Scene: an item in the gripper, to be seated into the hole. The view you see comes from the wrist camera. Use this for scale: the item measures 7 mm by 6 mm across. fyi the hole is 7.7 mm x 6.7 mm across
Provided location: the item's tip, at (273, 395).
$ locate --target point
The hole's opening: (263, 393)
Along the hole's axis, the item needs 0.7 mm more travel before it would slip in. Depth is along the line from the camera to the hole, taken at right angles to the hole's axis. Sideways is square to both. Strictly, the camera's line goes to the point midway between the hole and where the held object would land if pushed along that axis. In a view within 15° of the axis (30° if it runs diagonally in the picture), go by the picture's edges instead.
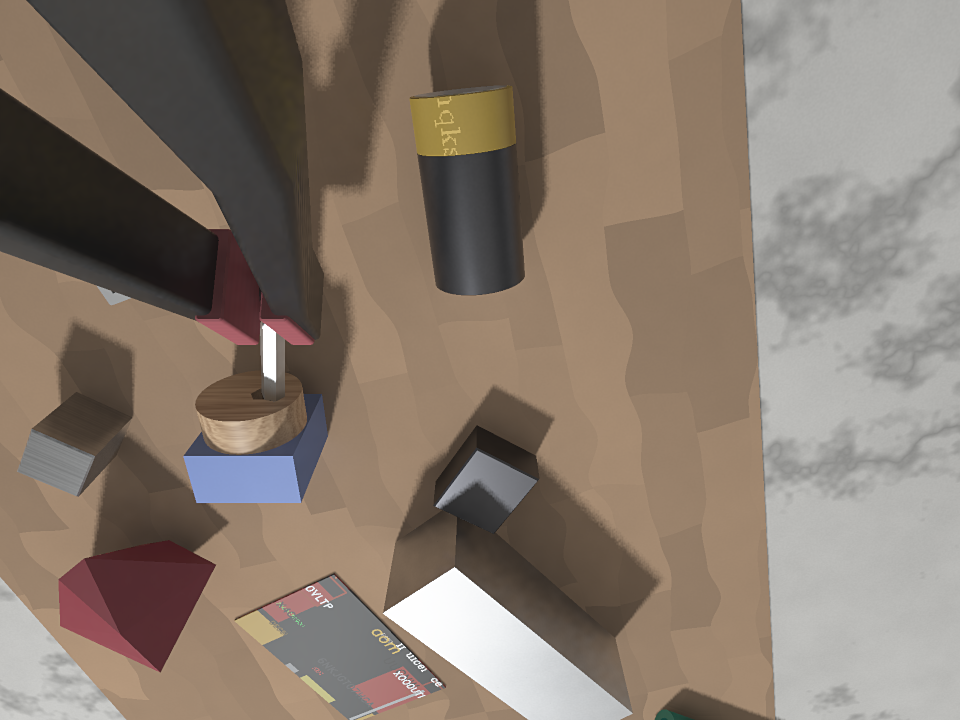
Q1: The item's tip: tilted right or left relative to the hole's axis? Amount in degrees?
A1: Left, 7 deg
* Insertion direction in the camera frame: [0.00, 0.89, 0.46]
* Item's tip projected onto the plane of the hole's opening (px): (273, 397)
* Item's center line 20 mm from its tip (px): (272, 339)
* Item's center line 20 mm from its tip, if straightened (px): (262, 335)
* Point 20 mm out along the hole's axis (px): (251, 334)
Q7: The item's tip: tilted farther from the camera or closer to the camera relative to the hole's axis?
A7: Farther
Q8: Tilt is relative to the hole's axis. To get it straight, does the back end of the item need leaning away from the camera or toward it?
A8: Away from the camera
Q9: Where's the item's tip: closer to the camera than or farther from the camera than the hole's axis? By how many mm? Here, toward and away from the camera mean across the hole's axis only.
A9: Closer, 4 mm
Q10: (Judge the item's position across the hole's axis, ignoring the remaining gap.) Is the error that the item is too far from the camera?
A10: No
